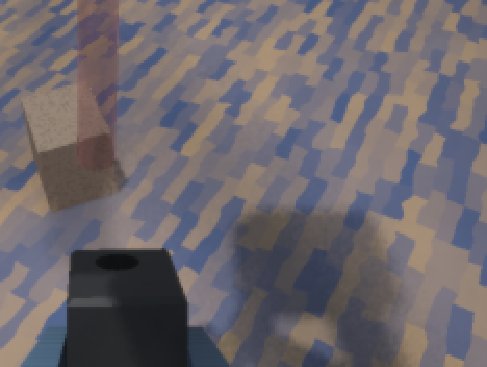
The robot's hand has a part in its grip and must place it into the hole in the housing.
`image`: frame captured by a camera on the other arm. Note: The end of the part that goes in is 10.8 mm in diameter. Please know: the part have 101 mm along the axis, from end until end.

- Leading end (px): (96, 162)
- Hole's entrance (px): (117, 262)
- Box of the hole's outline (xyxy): [95, 254, 139, 270]
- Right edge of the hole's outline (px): (139, 261)
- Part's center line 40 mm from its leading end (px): (98, 28)
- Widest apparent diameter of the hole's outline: 44 px
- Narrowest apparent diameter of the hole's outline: 16 px
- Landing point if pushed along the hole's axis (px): (96, 264)
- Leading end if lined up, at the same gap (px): (117, 161)
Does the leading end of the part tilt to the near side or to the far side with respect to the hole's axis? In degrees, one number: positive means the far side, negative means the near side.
16
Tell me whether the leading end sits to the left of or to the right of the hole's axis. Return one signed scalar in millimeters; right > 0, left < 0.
-6.2
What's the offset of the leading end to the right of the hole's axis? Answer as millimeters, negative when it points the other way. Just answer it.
-6.2
